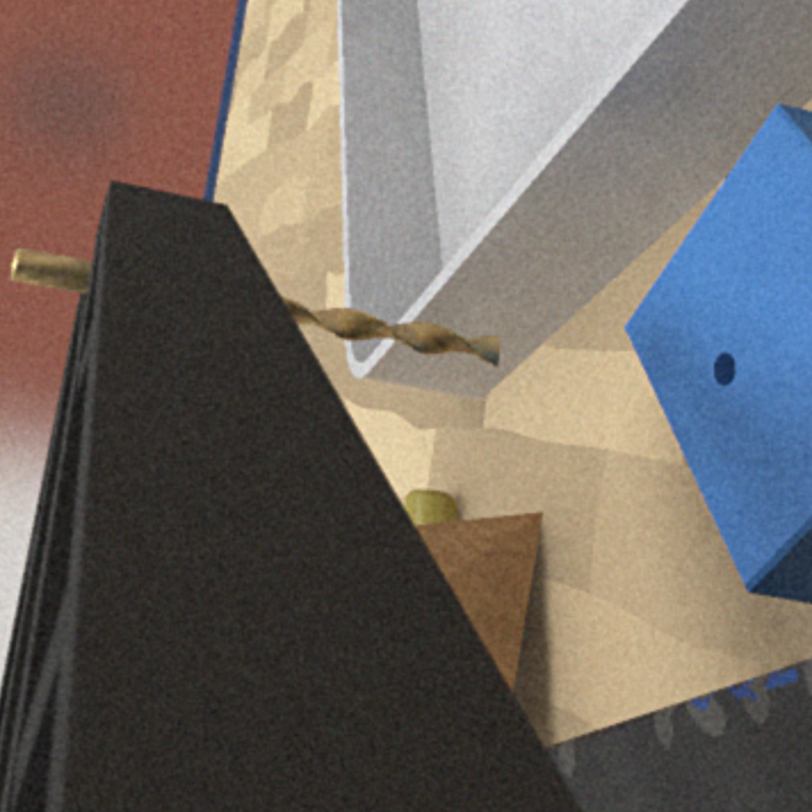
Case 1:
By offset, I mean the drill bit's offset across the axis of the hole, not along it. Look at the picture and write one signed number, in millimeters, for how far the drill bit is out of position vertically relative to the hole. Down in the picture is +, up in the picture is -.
+2.6 mm

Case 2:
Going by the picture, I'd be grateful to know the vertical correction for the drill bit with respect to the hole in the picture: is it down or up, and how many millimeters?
Up, 2.6 mm

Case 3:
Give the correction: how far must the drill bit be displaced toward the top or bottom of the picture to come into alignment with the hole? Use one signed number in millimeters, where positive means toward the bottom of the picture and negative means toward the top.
-2.6 mm

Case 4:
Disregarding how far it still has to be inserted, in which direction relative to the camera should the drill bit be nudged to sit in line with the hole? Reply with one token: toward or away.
toward

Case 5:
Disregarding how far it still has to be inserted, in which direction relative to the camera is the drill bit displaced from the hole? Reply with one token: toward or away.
away
